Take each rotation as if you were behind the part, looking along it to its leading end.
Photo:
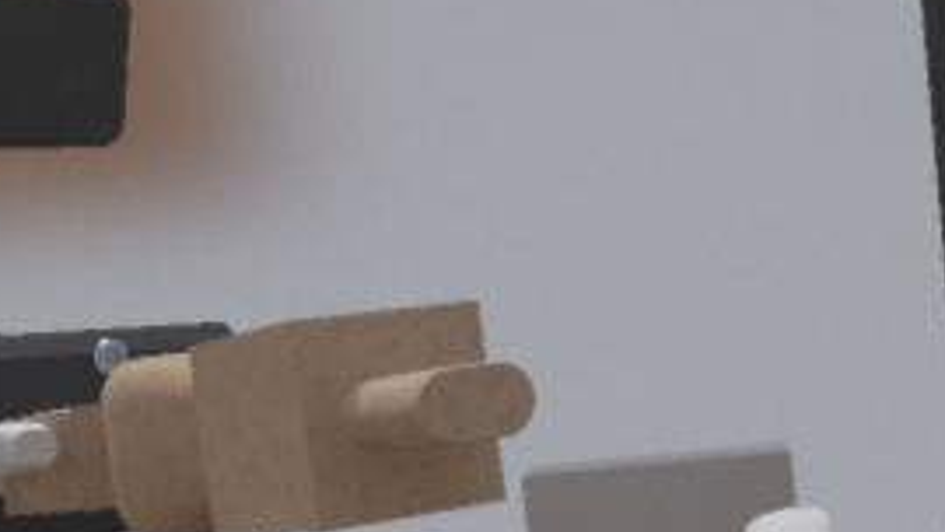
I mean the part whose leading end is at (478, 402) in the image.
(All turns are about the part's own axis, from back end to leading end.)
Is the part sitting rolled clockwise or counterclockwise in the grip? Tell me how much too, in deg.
2° clockwise

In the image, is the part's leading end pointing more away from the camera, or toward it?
Toward
